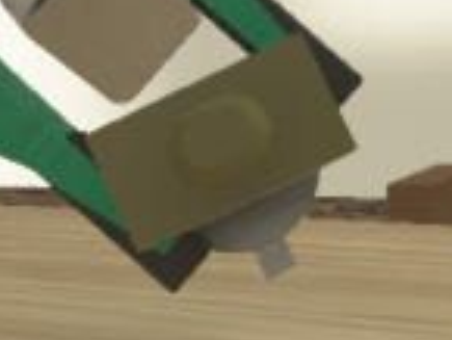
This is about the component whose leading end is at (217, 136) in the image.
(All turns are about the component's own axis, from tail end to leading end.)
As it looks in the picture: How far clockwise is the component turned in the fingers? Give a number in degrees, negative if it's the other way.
23
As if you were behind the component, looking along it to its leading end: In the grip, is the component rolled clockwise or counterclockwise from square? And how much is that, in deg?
23° counterclockwise
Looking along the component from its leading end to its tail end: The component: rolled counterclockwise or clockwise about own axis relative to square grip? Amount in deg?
23° clockwise
